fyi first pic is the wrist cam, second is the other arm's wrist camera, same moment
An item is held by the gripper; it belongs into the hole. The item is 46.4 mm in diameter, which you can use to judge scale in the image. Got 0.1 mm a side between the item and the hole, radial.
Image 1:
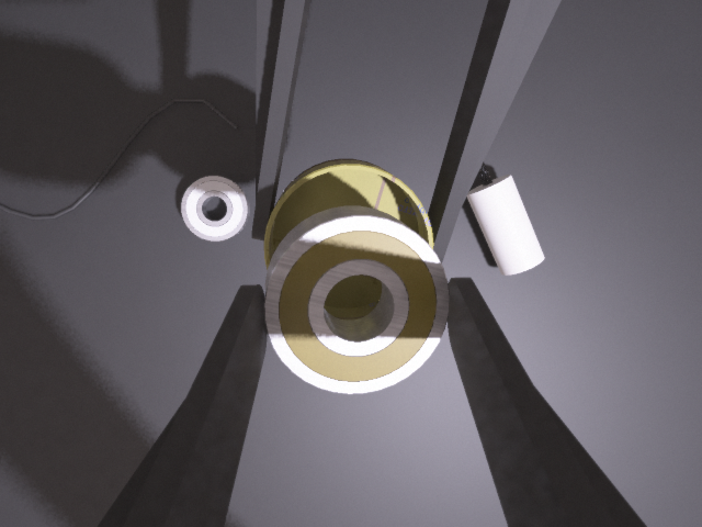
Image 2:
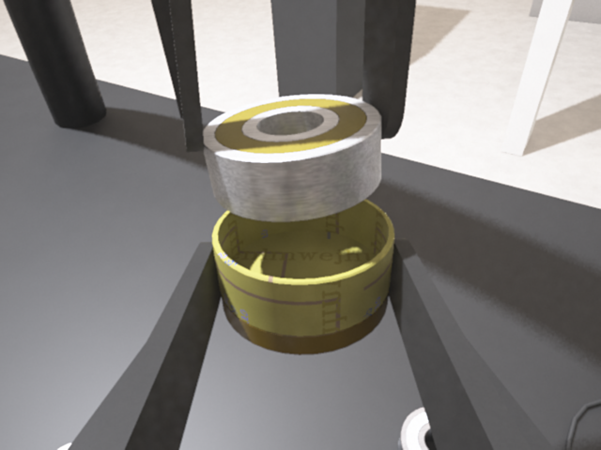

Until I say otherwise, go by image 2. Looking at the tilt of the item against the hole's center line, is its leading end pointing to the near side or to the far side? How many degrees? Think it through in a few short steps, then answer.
If it were straight, the item would be seen about 65° from end-on
It's seen about 64° from end-on
Its rear end leans 65 - 64 = 1° to the near side, so its leading end points to the far side
Answer: 1 degree to the far side
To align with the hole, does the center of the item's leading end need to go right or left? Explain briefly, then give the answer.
Leading end at (296, 176), hole at (302, 226)
Gap along the axis ≈ 11.2 mm
Pushed straight in, it lands at (297, 211)
Its miss has a component of 4.5 px left
Scale that way ≈ 3.54 px/mm
Offset = 4.5 / 3.54 = 1.3 mm
Answer: right
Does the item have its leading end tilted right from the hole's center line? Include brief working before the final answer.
Leading end at (296, 176)
10 mm back along its center line: (292, 143)
If it were straight, that would be at (295, 142)
The difference has a component of 2.8 px left
At about 3.77 px/mm, that's 2.8 / 3.77 = 0.7 mm
Its rear end leans asin(0.7 / 10) = 4° that way, so its leading end points right
Answer: yes
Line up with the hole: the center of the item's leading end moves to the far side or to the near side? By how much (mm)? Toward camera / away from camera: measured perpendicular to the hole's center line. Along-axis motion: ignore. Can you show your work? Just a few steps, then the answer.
Image 2: leading end at (296, 176), hole at (302, 226)
Image 1: leading end at (350, 290), hole at (349, 250)
Let g be the gap along the axis, d the offset away from image 2's camera, and s the offset to the right in image 2
s ≈ -1.3 mm
In image 2 it looks 13.9 mm out along the axis: 0.85 g + 0.52 d = 13.9
In image 1 it looks 10.5 mm out along the axis: 0.24 g + 0.88 d - 0.42 s = 10.5
Solving: g = 11.3 mm, d = 8.2 mm
Answer: 8.2 mm to the near side
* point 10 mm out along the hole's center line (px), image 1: (351, 259)
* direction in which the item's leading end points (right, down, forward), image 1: [-0.14, -0.26, 0.95]
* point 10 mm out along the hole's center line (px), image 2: (302, 194)
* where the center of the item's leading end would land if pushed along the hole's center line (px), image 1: (348, 278)
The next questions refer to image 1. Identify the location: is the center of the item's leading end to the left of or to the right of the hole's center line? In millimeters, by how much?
2.2 mm left
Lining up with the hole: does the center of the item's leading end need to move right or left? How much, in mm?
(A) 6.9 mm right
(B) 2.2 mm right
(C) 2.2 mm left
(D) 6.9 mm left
B
